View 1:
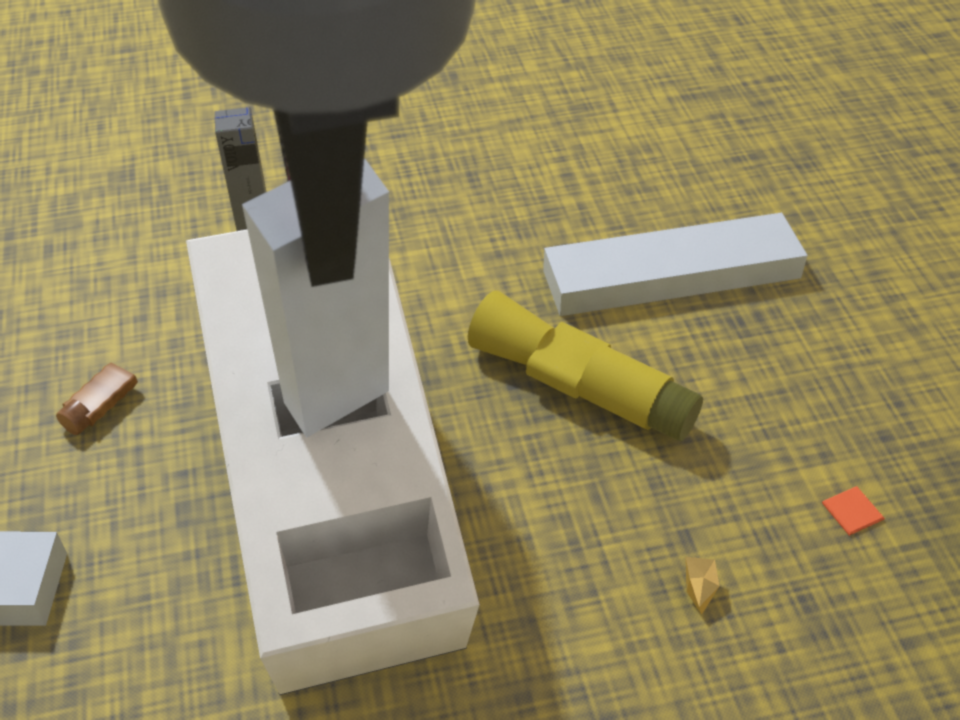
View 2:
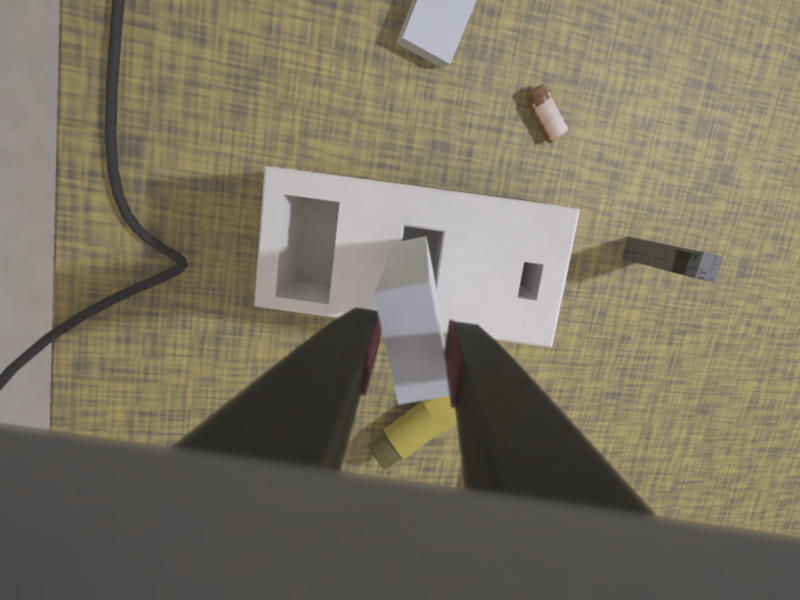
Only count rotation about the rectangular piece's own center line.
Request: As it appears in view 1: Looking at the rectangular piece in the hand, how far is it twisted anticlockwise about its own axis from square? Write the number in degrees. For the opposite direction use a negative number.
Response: 19
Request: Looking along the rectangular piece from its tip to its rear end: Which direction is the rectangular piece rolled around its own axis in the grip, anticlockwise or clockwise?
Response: clockwise
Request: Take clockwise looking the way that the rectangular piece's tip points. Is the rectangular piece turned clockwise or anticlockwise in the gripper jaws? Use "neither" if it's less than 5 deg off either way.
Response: anticlockwise
